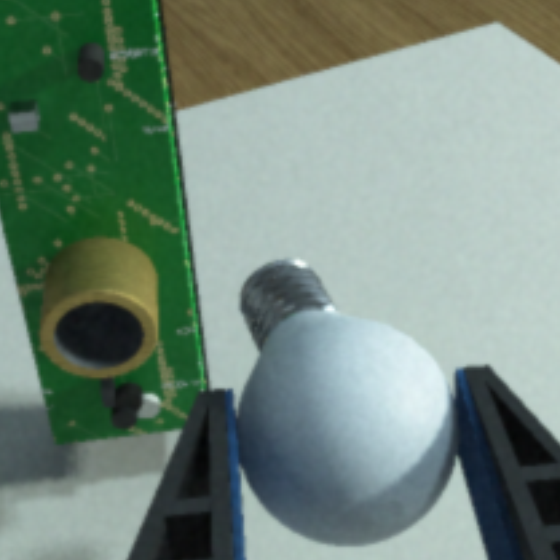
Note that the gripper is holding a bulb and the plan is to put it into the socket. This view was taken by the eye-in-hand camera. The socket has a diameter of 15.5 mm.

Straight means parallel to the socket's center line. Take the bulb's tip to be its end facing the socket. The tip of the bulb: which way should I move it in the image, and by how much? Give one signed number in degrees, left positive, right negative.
-11°
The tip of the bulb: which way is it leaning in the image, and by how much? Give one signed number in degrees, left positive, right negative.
11°
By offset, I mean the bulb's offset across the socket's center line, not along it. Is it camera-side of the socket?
Yes.
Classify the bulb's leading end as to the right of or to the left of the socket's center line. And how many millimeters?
30.3 mm right
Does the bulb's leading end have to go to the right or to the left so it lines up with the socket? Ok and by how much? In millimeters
30.3 mm left
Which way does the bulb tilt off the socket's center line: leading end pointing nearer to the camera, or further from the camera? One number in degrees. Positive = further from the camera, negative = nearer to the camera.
+1
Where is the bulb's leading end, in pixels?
(278, 291)
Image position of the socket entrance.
(99, 336)
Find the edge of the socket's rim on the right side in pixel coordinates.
(144, 332)
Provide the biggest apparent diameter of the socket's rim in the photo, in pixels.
90
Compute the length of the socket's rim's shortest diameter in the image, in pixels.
67
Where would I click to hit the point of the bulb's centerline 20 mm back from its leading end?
(318, 373)
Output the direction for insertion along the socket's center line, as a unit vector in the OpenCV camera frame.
[-0.12, -0.55, 0.83]
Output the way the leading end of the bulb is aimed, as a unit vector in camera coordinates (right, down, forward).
[-0.31, -0.52, 0.80]
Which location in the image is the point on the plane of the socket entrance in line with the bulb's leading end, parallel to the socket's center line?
(272, 254)
